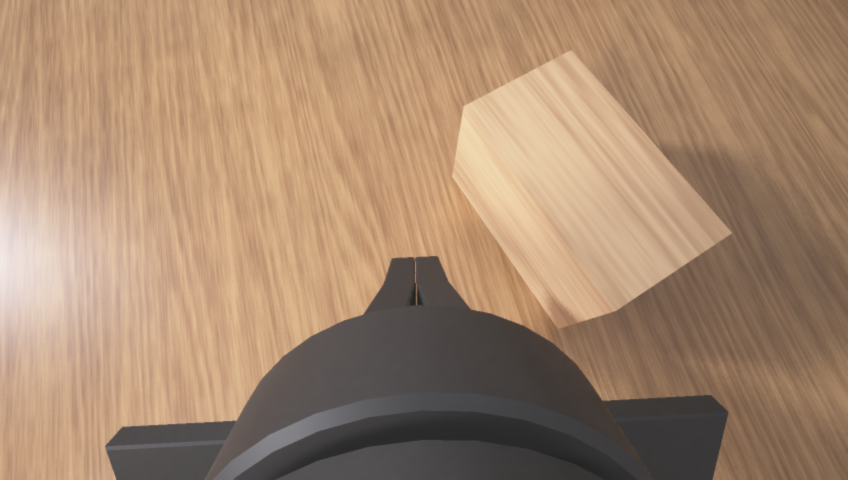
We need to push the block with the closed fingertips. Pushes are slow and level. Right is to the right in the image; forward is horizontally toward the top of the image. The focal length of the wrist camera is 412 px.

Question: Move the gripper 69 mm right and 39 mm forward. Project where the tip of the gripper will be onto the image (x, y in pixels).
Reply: [571, 192]

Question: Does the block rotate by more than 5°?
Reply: No
